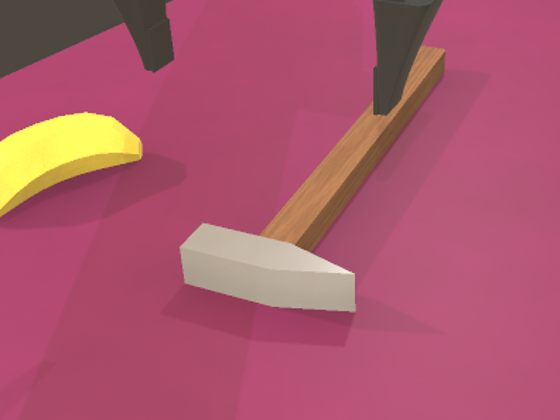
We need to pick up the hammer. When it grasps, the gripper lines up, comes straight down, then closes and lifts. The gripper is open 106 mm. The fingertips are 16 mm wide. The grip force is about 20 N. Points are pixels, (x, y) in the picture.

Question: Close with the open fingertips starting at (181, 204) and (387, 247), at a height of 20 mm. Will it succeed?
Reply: No.
